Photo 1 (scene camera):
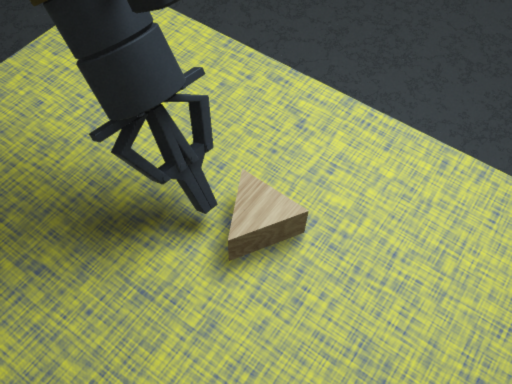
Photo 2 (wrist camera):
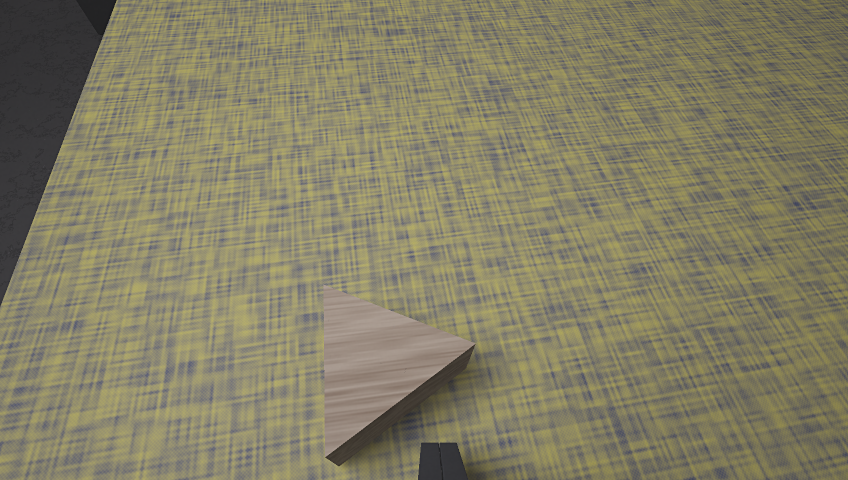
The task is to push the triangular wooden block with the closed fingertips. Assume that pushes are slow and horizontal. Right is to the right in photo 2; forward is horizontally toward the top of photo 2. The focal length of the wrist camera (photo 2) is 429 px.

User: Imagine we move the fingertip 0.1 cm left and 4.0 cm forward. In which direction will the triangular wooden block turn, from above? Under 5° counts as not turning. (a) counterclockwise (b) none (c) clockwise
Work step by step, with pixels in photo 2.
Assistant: The push goes from (438, 462) to (435, 351).
In photo 2, it goes mostly up.
The center of mass is at (378, 368).
The push's line passes right of the center of mass.
Pushing up, right of the center of mass, turns it counterclockwise.
Answer: a

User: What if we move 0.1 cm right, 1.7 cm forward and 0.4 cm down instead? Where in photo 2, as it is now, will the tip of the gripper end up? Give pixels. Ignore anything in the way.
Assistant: (439, 414)
